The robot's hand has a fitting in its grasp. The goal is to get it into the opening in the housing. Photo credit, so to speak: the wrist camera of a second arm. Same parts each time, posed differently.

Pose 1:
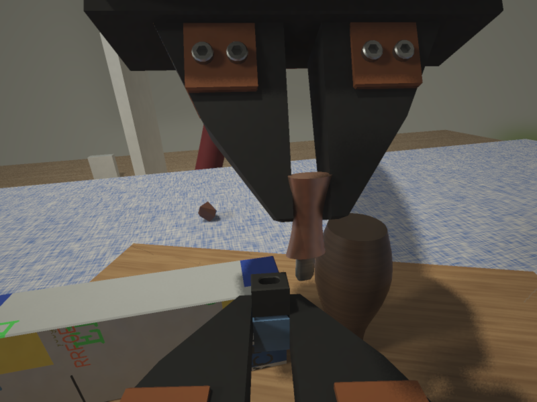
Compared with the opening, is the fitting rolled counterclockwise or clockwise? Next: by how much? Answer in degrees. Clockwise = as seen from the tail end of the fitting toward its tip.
counterclockwise, 10.3°
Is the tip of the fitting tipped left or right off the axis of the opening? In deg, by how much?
left, 1.4°
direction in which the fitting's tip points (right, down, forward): [0.00, 0.93, 0.37]
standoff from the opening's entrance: 0.2 mm

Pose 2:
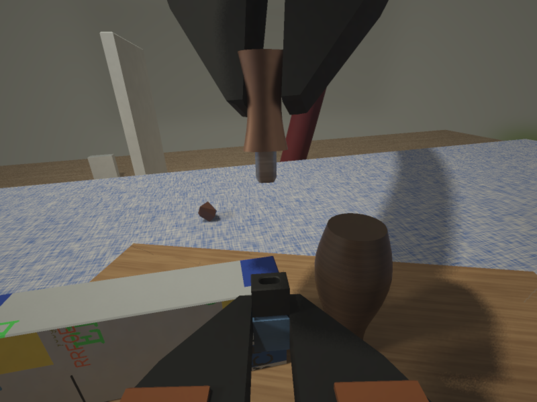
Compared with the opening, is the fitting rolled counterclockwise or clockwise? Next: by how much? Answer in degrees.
counterclockwise, 0.8°
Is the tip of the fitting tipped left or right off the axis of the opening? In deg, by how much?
0.0°
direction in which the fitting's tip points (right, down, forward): [0.02, 0.94, 0.34]
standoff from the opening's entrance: 27.9 mm

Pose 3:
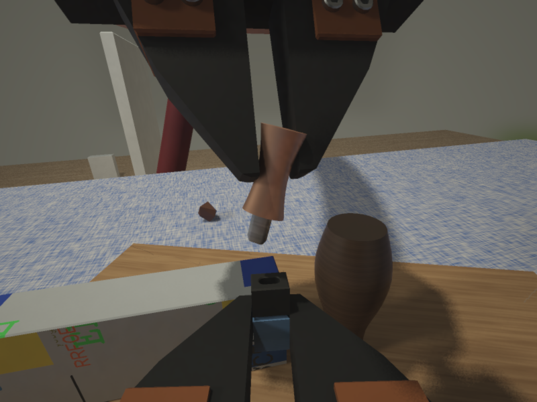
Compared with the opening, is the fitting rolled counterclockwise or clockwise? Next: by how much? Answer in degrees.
clockwise, 19.1°
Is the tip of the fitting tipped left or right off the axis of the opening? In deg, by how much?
left, 14.7°
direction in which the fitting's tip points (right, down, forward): [-0.23, 0.92, 0.31]
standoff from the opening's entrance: 12.3 mm

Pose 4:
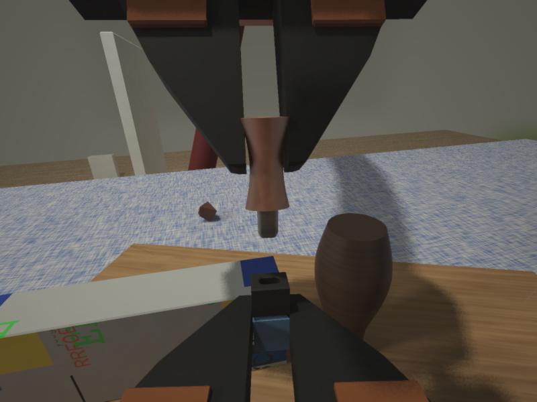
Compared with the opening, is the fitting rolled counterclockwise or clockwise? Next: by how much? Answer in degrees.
0.0°
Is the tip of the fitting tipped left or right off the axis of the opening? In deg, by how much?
0.0°
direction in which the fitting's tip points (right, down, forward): [0.02, 0.94, 0.34]
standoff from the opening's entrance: 13.9 mm

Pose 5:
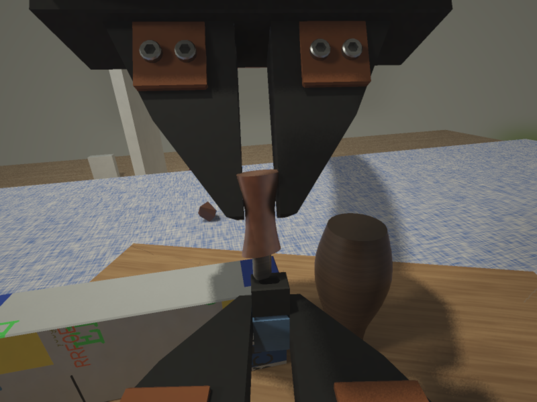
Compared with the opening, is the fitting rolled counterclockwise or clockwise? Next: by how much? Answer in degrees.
counterclockwise, 18.8°
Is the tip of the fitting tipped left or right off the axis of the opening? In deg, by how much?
0.0°
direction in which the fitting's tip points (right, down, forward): [0.02, 0.94, 0.34]
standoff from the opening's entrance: 0.9 mm

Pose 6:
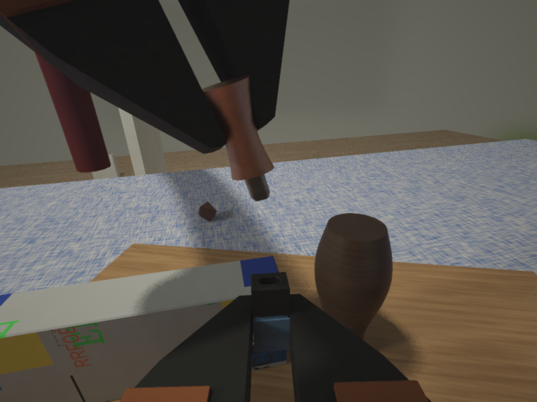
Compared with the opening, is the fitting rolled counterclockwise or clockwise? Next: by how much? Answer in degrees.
clockwise, 2.4°
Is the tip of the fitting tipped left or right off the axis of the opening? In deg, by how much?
right, 13.8°
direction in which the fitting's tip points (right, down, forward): [0.25, 0.78, 0.57]
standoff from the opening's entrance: 22.9 mm

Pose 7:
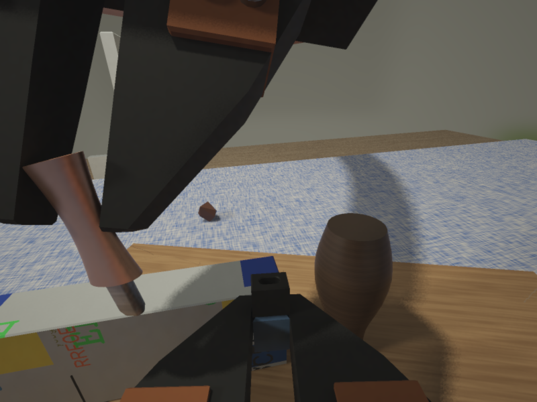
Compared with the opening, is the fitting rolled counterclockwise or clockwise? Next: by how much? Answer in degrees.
clockwise, 20.3°
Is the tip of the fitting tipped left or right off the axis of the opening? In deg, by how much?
right, 12.5°
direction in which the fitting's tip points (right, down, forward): [0.24, 0.91, 0.35]
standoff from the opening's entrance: 10.3 mm

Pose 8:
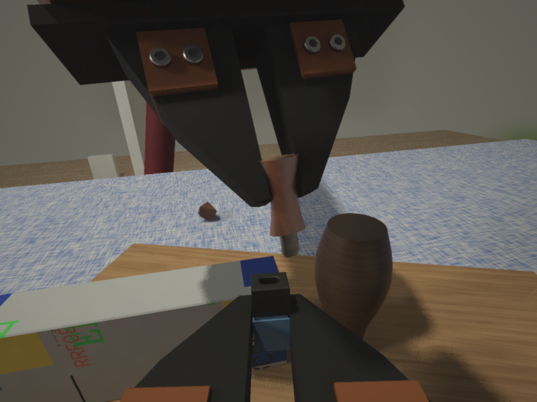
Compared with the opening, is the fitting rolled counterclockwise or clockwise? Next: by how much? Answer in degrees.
counterclockwise, 12.5°
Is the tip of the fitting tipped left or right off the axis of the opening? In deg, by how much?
right, 6.3°
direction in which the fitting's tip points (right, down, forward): [0.13, 0.94, 0.32]
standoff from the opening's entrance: 3.2 mm
